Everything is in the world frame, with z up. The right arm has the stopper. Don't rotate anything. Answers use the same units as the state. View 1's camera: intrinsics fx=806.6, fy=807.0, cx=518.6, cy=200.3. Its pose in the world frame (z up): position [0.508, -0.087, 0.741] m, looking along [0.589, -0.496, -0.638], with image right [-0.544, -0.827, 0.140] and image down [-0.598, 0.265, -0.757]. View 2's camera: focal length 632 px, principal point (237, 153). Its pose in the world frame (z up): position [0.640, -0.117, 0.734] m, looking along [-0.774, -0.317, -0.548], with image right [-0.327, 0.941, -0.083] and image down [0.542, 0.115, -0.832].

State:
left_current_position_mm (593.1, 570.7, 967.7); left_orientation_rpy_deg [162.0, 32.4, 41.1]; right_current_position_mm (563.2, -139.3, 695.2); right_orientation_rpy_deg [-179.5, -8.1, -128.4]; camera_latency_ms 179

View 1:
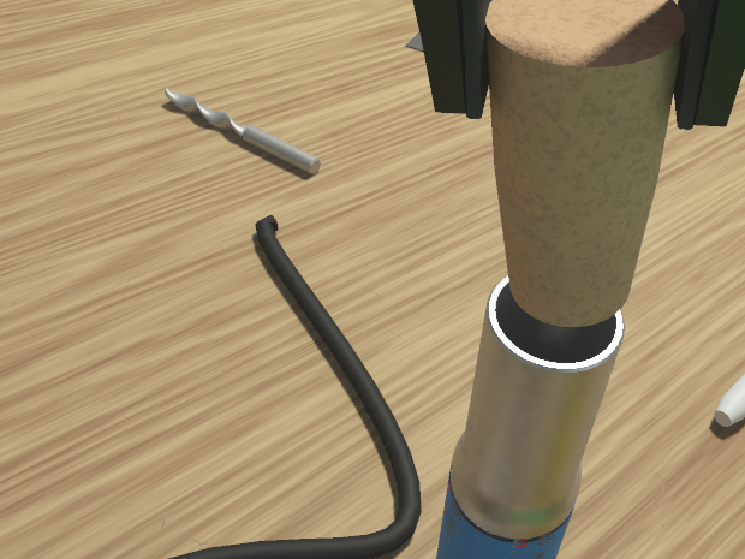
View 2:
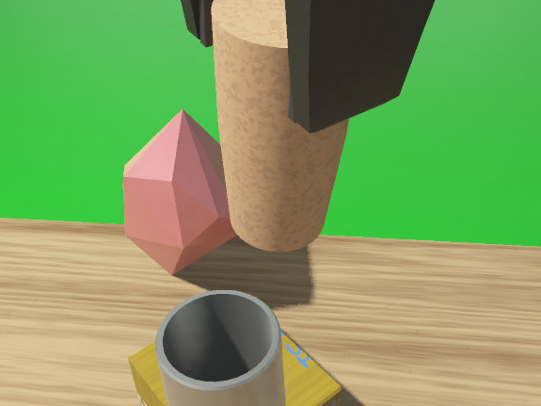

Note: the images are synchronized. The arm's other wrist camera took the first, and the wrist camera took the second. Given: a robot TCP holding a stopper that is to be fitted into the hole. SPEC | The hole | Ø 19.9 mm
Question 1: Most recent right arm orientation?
[-179.5, -8.1, -128.4]
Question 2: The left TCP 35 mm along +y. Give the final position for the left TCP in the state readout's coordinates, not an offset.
(593.1, 605.7, 967.7)
